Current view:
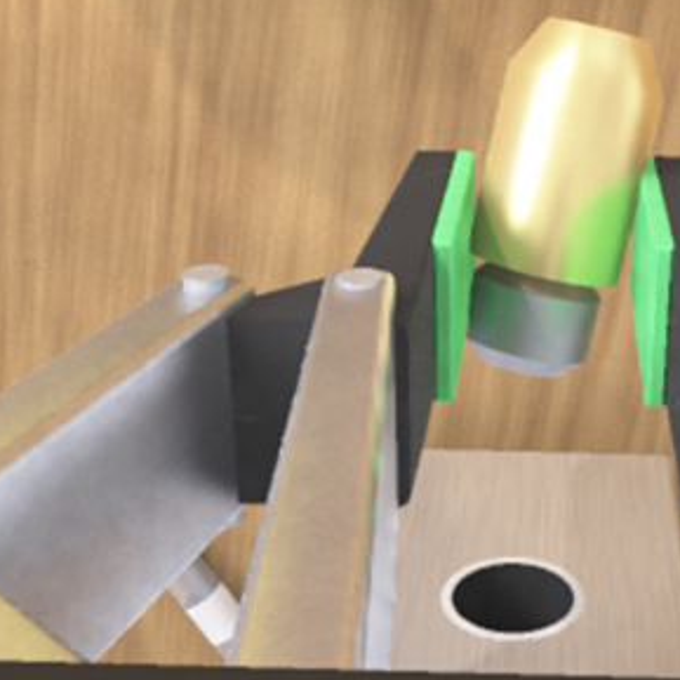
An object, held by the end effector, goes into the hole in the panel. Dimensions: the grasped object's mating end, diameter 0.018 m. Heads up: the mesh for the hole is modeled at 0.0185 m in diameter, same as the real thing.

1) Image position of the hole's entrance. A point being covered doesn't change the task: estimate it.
(512,596)
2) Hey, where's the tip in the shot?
(519,362)
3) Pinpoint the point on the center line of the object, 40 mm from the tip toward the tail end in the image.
(586,79)
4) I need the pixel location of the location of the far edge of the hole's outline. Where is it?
(513,562)
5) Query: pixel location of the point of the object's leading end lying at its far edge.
(517,352)
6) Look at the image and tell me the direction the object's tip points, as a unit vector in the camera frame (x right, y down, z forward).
[-0.23, 0.96, 0.14]
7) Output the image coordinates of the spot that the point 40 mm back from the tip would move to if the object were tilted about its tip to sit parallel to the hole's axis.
(523,77)
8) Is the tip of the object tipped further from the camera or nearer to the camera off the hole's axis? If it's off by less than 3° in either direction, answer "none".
nearer
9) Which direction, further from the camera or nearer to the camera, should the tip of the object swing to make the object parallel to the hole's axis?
further
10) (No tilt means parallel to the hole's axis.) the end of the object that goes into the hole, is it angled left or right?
left
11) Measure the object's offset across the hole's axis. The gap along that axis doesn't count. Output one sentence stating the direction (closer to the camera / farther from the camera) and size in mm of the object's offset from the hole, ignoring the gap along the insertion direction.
The object is 1.1 mm closer to the camera.
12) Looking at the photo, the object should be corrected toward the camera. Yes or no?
No
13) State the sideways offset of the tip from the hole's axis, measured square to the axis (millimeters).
1.2 mm
